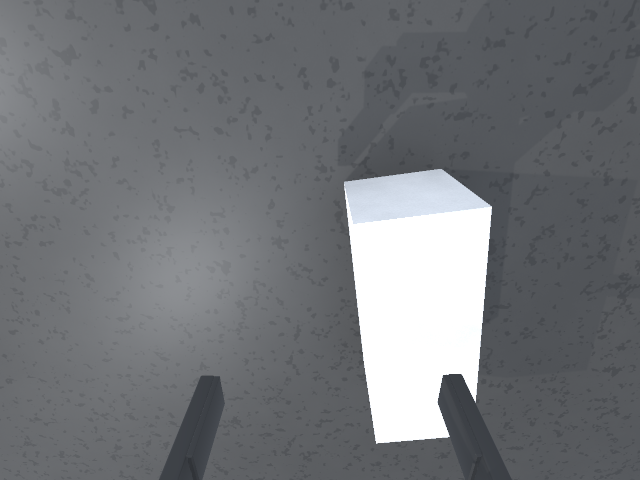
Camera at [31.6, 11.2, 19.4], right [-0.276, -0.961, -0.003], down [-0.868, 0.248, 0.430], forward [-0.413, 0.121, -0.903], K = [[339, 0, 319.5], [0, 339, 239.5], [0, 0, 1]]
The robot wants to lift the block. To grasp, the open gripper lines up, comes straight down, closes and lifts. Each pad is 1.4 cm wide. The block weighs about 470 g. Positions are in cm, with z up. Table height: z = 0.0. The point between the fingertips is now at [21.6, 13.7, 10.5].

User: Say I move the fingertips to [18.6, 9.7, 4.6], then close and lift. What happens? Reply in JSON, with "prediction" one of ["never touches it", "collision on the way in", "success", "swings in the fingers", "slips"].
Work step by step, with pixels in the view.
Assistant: Open fingertips: [341, 323] and [487, 322]
Their height above the table: 4.6 cm
Way in: clear.
The fingers overlap it by 1.8 cm from their tips.
Width at the pads: 5.8 cm
Once gripped, the pads press on it about 5° from head-on.
Weight: about 470 g
Center of mass: [408, 308], 0.2 cm horizontally from the middle of where it's gripped
The pads can hold that.
Answer: {"prediction": "success"}

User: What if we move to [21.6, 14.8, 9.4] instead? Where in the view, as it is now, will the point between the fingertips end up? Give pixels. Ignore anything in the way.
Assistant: [304, 371]

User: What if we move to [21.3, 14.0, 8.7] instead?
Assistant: [323, 358]
